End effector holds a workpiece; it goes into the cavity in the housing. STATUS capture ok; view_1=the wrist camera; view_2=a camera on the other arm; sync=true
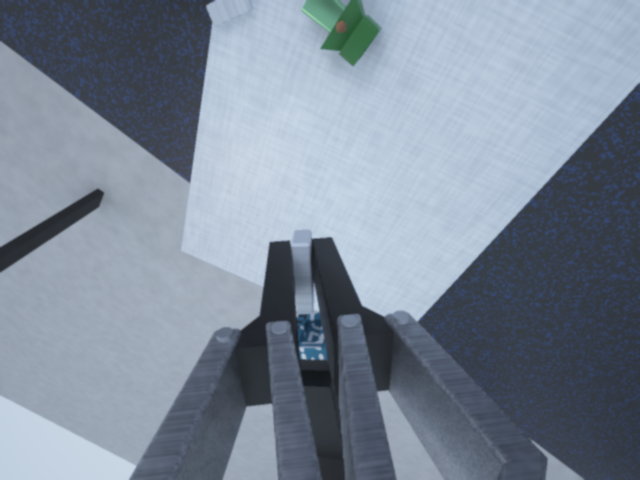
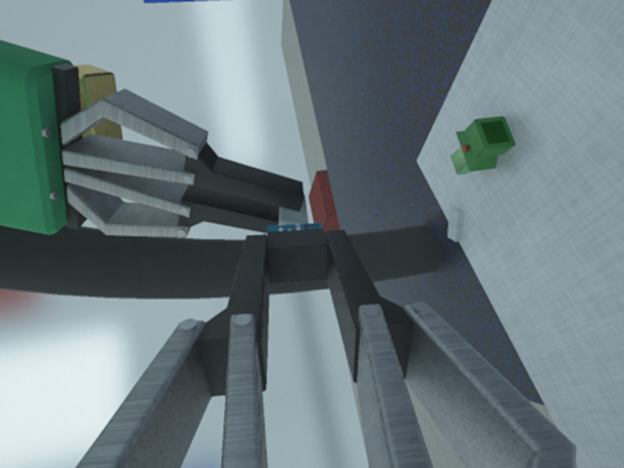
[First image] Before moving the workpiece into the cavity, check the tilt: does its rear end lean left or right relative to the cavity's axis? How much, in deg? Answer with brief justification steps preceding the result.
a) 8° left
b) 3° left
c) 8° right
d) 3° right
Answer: Tip at (305, 305)
30 mm back along its center line: (302, 250)
If it were straight, that would be at (293, 251)
The difference has a component of 9.5 px right
At about 2.22 px/mm, that's 9.5 / 2.22 = 4.3 mm
Its rear end leans asin(4.3 / 30) = 8° that way, so its tip points left
Final answer: c
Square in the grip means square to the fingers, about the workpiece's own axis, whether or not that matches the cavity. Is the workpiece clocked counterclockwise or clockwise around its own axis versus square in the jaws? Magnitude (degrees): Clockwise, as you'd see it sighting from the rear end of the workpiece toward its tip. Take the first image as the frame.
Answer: 8° clockwise
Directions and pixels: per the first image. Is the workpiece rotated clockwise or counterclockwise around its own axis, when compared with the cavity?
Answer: counterclockwise
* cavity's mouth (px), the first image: (310, 328)
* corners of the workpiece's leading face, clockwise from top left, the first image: (300, 296), (312, 296), (311, 314), (298, 314)
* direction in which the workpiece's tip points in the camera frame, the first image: [0.03, 0.90, 0.44]
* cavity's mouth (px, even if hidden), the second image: (295, 240)
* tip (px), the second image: (293, 228)
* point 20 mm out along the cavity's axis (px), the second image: (293, 225)
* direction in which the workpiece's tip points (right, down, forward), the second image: [0.06, 0.56, -0.83]
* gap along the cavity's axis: 14.9 mm
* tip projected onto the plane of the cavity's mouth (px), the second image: (295, 240)
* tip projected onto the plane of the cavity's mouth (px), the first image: (311, 328)
